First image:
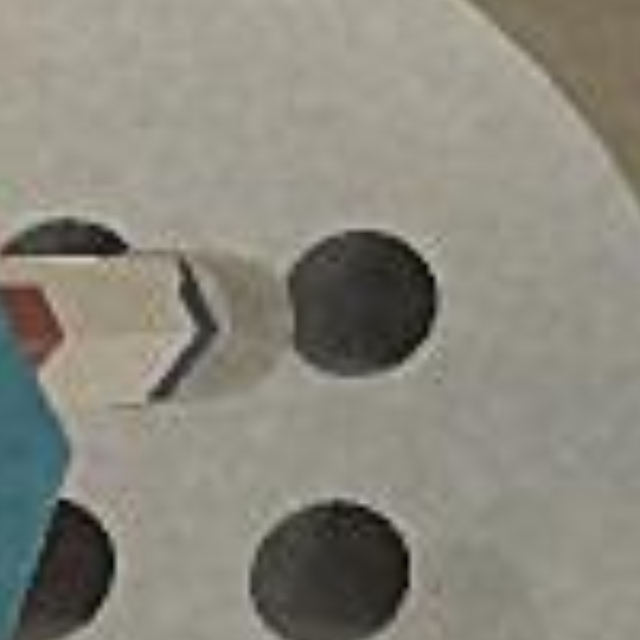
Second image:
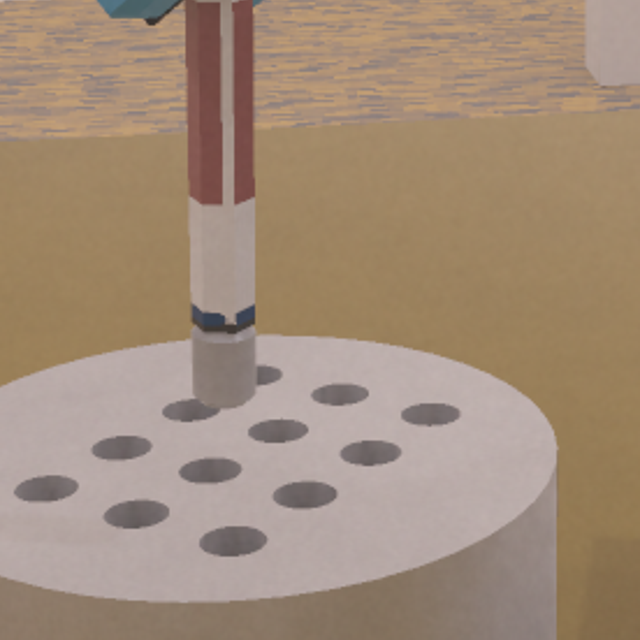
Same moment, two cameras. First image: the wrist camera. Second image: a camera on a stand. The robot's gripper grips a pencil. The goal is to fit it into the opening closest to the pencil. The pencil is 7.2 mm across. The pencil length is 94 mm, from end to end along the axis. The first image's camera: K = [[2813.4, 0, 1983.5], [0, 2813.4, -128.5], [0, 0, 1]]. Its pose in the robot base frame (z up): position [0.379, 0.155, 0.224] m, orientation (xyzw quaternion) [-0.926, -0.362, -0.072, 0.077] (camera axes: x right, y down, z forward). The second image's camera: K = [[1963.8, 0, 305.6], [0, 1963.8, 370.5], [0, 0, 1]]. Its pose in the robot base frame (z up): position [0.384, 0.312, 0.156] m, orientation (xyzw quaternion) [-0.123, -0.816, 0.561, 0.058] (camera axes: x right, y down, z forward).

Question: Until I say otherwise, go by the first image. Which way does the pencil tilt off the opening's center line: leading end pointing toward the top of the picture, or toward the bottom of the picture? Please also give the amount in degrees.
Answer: down, 3.1°
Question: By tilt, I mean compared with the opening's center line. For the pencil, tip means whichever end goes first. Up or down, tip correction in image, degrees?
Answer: Up 3.1°
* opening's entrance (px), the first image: (358, 303)
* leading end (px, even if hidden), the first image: (220, 325)
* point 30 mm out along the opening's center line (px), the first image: (104, 344)
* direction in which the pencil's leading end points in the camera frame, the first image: [-0.19, 0.14, 0.97]
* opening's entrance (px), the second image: (233, 541)
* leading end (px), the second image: (224, 399)
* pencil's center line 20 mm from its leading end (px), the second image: (222, 232)
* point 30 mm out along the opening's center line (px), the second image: (217, 298)
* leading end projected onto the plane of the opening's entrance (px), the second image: (233, 541)
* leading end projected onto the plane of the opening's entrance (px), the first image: (358, 303)
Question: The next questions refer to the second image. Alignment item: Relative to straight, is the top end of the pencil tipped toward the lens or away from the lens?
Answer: The top end is tipped 1.7° toward the lens.
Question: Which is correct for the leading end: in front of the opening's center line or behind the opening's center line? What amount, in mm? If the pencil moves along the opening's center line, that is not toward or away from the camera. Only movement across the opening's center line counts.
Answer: 0 mm
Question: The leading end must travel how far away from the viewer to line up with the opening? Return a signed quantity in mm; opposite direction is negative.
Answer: 0
